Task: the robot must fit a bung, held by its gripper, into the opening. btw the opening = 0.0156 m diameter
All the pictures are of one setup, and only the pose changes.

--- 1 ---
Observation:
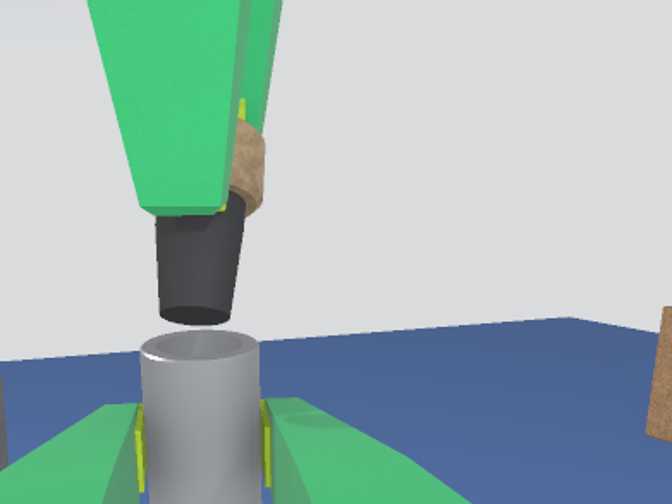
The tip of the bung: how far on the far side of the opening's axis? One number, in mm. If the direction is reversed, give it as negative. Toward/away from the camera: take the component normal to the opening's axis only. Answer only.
-12.0
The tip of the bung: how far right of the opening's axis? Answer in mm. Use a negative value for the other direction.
-0.6
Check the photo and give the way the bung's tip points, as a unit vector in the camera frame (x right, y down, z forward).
[-0.05, 0.99, -0.12]

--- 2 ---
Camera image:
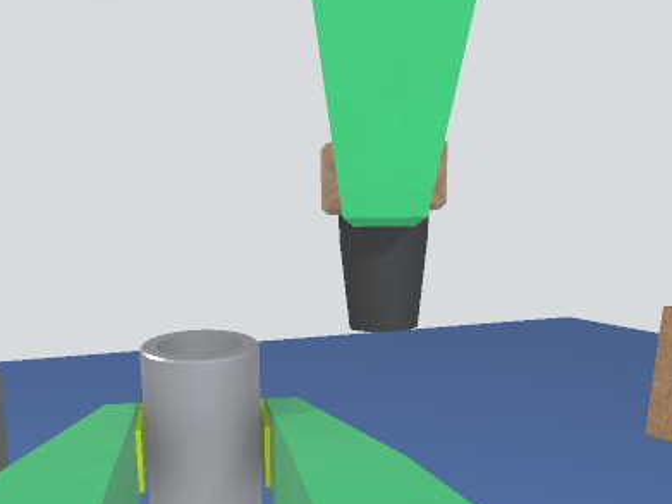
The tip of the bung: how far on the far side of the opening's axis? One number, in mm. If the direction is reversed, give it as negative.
-1.0
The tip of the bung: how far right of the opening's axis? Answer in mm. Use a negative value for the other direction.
32.3
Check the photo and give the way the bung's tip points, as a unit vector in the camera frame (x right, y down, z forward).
[0.05, 0.96, 0.28]

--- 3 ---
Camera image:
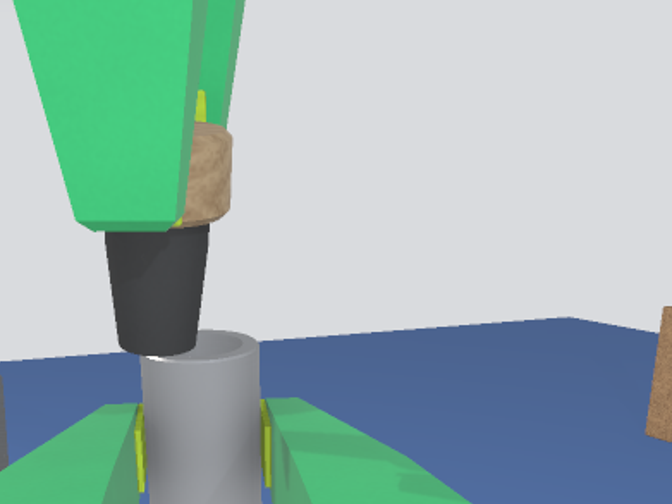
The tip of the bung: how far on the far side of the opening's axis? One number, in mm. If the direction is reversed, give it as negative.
-25.2
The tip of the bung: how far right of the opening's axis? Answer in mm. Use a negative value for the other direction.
-6.8
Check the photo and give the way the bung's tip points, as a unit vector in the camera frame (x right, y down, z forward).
[-0.03, 0.89, 0.46]

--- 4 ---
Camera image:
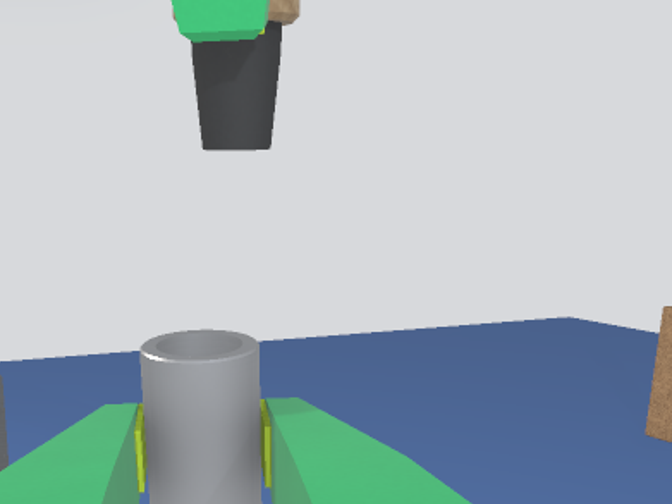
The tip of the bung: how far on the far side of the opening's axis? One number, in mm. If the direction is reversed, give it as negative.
5.3
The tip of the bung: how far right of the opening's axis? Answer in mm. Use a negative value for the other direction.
7.5
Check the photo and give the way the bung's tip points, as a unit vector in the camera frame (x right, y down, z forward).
[0.01, 0.93, 0.36]

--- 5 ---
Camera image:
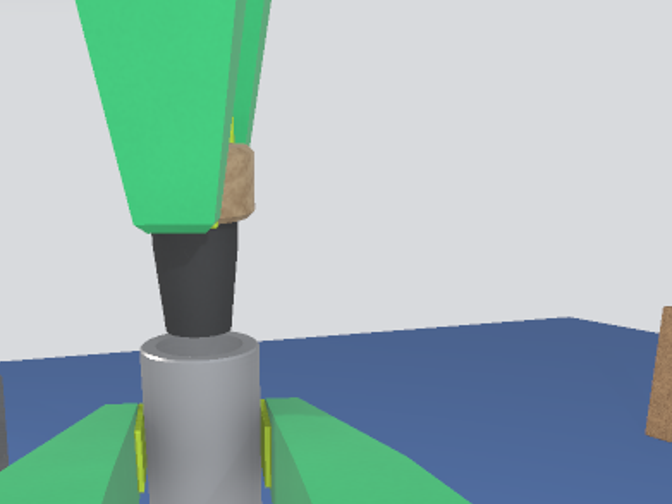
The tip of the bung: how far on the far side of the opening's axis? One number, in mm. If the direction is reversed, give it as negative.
0.0
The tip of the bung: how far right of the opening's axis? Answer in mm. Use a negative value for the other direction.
0.0
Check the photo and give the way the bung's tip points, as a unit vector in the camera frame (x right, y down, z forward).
[0.03, 0.92, 0.39]

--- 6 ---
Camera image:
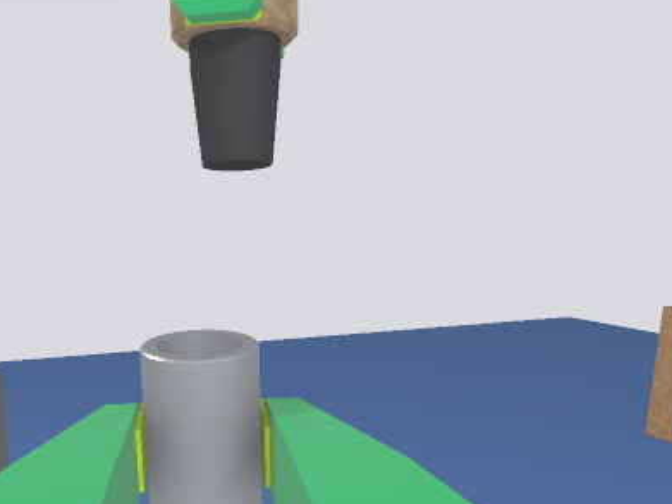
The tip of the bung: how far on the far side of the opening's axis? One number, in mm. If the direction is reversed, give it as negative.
-0.7
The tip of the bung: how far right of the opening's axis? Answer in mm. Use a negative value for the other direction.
7.5
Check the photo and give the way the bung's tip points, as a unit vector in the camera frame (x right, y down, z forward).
[0.03, 0.99, 0.16]

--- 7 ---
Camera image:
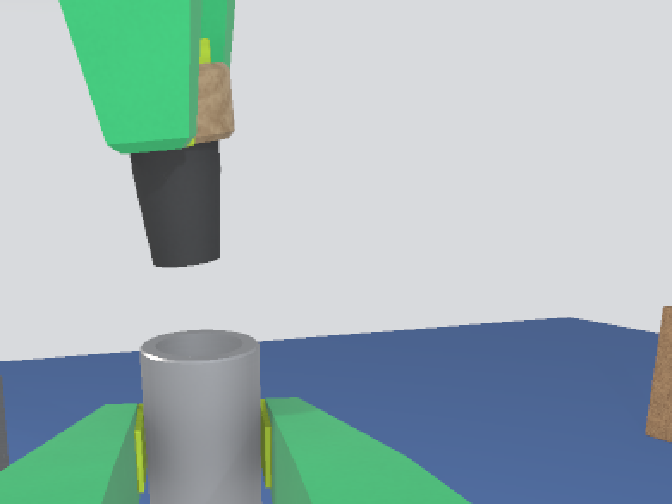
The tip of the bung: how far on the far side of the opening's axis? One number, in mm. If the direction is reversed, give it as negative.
0.6
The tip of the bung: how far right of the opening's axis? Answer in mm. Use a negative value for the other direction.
-1.6
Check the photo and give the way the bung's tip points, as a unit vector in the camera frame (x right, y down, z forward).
[0.10, 0.92, 0.37]

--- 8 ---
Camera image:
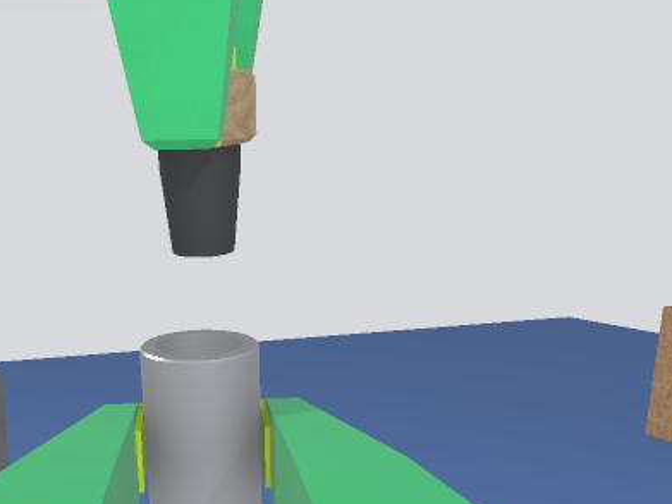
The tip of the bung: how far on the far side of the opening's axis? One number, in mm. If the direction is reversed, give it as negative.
14.1
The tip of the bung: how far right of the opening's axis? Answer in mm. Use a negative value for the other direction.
1.4
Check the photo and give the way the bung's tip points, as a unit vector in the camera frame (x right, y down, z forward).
[0.04, 0.90, 0.43]
